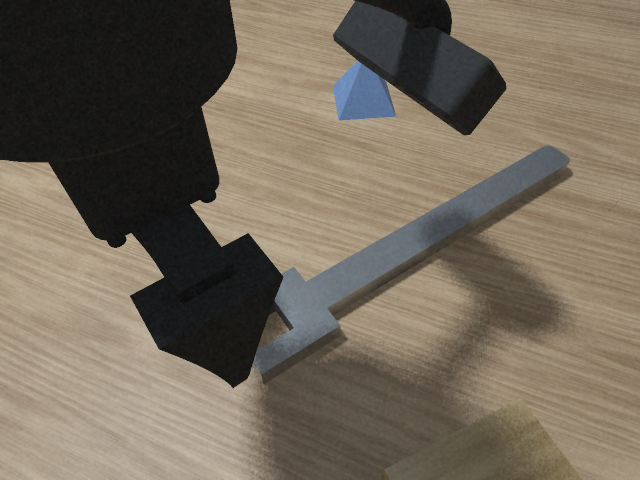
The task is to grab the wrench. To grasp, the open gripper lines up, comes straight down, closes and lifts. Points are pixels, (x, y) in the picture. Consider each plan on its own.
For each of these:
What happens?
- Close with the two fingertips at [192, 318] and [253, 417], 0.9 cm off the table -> The fingers miss it, and close on air.
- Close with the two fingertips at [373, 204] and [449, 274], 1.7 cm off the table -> The fingers miss it, and close on air.
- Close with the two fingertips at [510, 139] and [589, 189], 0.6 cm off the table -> It swings in the fingers, since they grip too far from its center of mass.
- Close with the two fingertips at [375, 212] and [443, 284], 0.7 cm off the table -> It's held firmly, and lifts cleanly.
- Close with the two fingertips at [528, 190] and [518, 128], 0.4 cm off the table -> A finger hits the wrench on the way in.
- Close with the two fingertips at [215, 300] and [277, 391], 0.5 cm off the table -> It swings in the fingers, since they grip too far from its center of mass.
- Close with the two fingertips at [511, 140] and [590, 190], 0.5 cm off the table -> It swings in the fingers, since they grip too far from its center of mass.
